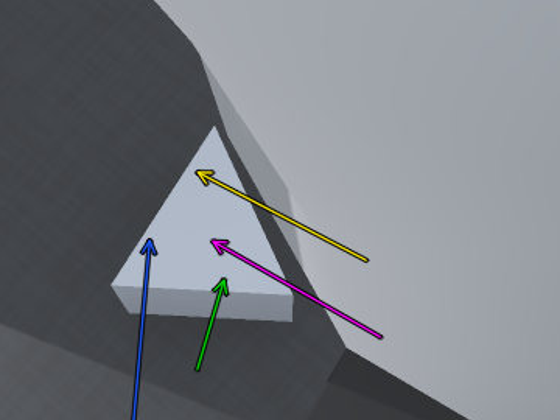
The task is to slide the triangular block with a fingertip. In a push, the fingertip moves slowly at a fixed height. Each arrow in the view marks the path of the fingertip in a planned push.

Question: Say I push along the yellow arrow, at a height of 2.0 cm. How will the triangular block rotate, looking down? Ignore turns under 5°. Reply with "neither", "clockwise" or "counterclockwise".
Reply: counterclockwise
